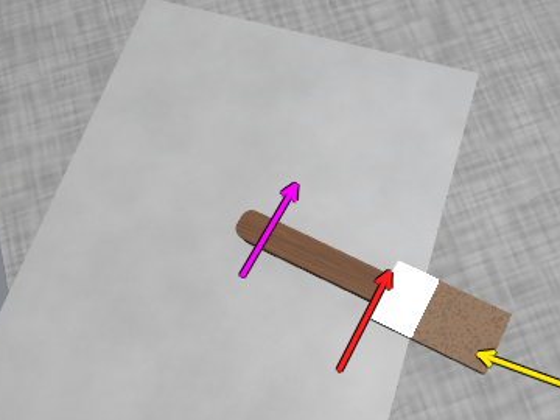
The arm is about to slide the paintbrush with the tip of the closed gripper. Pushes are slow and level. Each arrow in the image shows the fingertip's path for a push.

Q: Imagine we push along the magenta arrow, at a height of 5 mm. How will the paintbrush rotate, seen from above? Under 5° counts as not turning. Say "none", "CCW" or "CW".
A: CW
